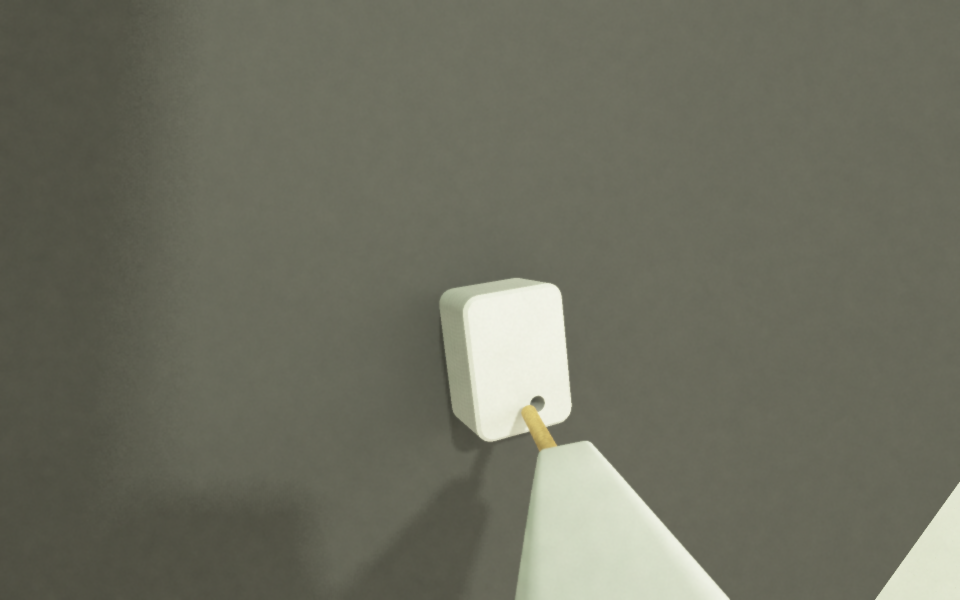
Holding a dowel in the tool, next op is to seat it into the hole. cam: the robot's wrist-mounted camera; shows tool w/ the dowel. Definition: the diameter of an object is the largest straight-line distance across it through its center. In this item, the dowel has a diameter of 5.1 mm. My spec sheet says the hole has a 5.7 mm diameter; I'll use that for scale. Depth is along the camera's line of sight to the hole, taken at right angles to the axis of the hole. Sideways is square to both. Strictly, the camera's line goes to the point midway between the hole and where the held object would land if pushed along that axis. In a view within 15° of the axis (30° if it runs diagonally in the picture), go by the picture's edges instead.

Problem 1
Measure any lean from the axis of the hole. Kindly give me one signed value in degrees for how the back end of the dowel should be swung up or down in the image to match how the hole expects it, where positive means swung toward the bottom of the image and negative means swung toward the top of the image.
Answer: -12°

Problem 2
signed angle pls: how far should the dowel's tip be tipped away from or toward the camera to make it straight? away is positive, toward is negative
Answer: -11°

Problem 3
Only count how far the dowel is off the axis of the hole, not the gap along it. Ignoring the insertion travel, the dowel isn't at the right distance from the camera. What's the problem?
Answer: It's too close to the camera.

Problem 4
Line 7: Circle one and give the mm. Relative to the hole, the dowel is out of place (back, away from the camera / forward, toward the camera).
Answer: Forward, toward the camera, 3.1 mm

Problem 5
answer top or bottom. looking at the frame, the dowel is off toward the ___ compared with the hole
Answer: bottom

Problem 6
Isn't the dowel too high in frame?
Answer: No
